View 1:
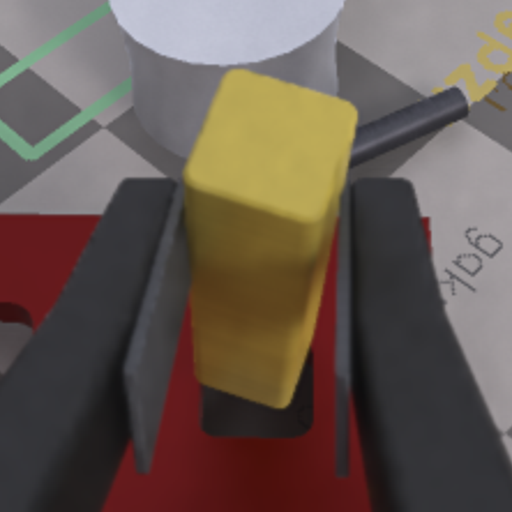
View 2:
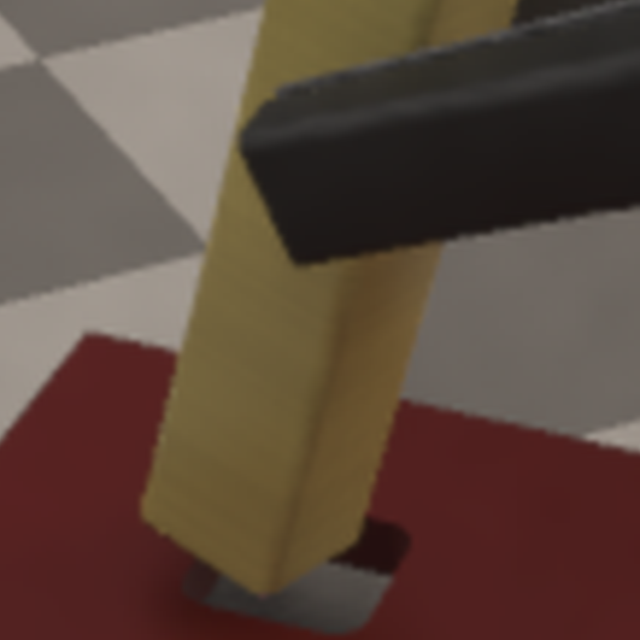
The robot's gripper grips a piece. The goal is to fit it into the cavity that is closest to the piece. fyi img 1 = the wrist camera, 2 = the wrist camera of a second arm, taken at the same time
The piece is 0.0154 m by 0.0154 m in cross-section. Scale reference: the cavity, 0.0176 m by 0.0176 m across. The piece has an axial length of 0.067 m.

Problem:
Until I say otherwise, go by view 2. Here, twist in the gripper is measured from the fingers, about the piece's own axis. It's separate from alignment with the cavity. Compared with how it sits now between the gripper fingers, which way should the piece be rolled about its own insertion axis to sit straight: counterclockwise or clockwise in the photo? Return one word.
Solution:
counterclockwise
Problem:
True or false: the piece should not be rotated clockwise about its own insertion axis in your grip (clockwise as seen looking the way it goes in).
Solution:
True
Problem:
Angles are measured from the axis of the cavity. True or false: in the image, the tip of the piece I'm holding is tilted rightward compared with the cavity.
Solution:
False
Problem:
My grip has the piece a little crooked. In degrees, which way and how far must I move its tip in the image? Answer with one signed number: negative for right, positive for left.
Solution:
-12°
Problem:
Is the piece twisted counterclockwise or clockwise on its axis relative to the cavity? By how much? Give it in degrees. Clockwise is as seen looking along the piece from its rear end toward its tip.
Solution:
Clockwise, 17°
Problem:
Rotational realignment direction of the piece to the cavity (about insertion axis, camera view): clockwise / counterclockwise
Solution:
counterclockwise
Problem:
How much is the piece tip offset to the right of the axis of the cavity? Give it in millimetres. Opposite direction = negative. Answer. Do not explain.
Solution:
-4.4
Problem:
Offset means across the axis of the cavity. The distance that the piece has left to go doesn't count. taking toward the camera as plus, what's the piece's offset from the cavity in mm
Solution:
-1.4 mm
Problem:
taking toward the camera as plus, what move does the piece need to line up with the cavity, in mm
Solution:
+1.4 mm
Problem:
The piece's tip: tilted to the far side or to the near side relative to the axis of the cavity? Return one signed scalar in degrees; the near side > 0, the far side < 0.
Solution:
0
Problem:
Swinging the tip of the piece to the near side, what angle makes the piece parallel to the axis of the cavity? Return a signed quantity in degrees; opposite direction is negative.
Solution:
0
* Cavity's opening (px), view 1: (256, 387)
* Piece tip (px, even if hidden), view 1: (254, 352)
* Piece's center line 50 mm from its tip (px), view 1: (266, 213)
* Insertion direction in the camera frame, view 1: [-0.02, 0.66, 0.75]
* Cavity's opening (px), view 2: (297, 562)
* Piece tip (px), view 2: (249, 527)
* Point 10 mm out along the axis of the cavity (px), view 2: (298, 472)
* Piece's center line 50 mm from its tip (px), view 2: (379, 45)
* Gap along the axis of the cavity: 2.8 mm
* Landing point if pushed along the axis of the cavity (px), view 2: (249, 552)
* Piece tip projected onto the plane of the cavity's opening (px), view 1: (255, 361)
